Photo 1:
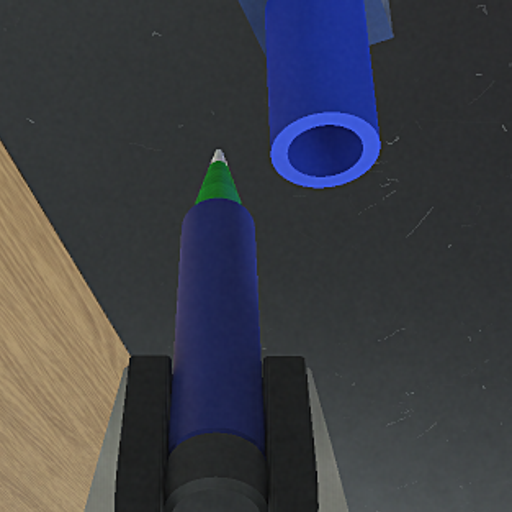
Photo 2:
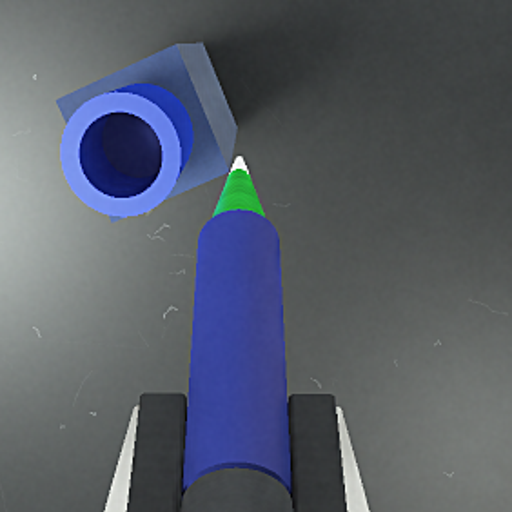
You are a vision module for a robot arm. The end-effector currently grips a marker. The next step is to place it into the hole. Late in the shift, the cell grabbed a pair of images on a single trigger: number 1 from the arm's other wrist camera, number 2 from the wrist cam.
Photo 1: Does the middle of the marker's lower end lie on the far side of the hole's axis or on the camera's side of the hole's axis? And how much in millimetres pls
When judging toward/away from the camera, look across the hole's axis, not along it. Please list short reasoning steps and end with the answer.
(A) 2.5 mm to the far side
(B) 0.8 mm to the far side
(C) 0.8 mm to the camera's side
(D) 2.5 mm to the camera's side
Leading end at (218, 152), hole at (325, 151)
Gap along the axis ≈ 0.4 mm
Pushed straight in, it lands at (218, 150)
Its miss has a component of 8.3 px towards the camera
Scale that way ≈ 3.37 px/mm
Offset = 8.3 / 3.37 = 2.5 mm
So: D
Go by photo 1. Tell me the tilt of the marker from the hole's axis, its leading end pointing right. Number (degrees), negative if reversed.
-1
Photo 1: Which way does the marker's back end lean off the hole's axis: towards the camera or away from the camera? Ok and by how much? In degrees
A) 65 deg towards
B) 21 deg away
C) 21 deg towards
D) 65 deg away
C
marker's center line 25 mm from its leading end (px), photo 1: (218, 216)
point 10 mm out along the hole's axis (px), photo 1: (328, 190)
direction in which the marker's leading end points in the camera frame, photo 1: [0.02, -0.67, 0.75]
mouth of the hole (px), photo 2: (120, 155)
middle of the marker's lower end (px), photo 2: (239, 159)
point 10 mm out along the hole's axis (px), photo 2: (113, 161)
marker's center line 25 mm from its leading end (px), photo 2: (238, 230)
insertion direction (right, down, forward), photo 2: [0.03, -0.36, 0.93]
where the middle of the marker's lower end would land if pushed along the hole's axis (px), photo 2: (239, 159)
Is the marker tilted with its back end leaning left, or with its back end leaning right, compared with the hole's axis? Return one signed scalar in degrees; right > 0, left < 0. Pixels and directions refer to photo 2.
+1
